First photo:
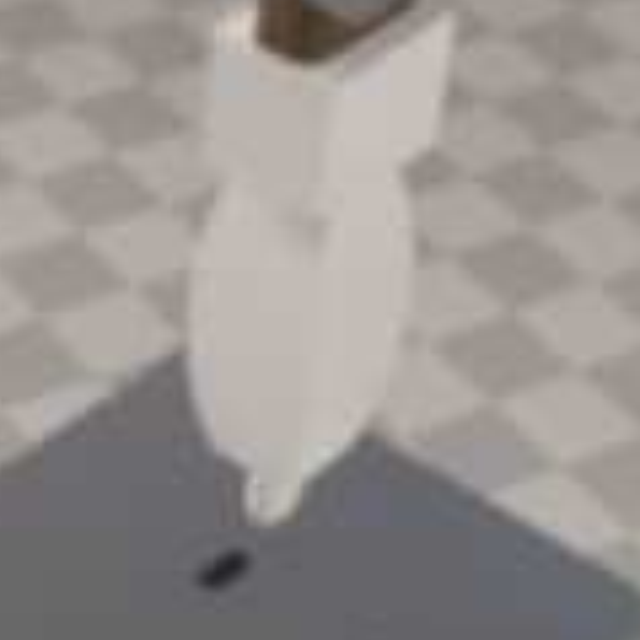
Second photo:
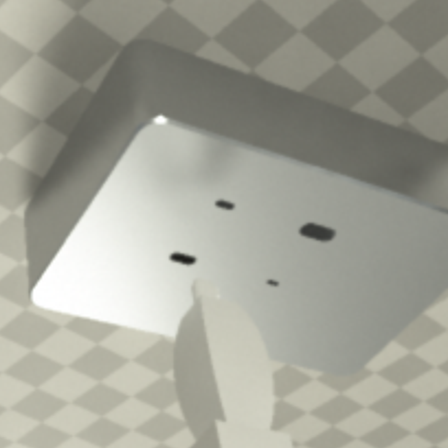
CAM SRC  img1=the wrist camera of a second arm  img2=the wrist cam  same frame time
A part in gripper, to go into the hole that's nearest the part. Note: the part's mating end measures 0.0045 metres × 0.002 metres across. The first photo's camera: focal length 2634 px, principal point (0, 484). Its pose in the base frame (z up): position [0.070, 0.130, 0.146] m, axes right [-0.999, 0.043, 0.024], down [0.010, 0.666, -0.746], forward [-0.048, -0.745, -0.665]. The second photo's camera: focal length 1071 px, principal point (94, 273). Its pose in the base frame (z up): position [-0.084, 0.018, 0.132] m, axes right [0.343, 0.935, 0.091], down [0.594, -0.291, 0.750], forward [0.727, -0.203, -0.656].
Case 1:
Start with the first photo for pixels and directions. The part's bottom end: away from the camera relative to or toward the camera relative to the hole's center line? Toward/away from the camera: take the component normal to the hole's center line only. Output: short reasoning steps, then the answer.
The first photo: tip at (273, 512), hole at (224, 570)
The second photo: tip at (202, 282), hole at (182, 258)
Let g be the gap along the axis, d the offset away from the first photo's camera, and s the offset to the right in the first photo
s ≈ 2.8 mm
In the first photo it looks 4.3 mm out along the axis: 0.73 g + 0.68 d - 0.01 s = 4.3
In the second photo it looks 2.3 mm across the axis (right is positive): -1.0 d + 0.03 s = 2.3
Solving: g = 8.0 mm, d = -2.2 mm
=> toward
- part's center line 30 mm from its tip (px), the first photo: (320, 142)
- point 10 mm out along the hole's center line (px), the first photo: (236, 463)
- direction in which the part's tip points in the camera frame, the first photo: [-0.02, 0.75, 0.67]
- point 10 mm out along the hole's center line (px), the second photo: (192, 306)
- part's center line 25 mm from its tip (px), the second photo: (231, 417)
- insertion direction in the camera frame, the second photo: [-0.09, -0.75, 0.66]
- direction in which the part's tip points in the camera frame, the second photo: [-0.09, -0.75, 0.66]
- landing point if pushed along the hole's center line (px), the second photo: (195, 244)
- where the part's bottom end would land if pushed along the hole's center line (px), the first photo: (262, 596)

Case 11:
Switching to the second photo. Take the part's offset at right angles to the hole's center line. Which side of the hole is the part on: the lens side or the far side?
the lens side

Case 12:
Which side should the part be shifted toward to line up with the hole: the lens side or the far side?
the far side
